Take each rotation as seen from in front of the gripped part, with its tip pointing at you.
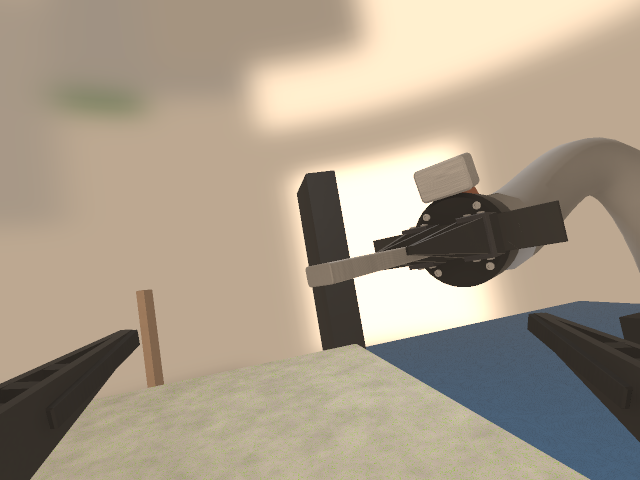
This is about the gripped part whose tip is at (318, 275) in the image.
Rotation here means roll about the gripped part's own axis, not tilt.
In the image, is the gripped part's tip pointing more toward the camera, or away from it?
Toward
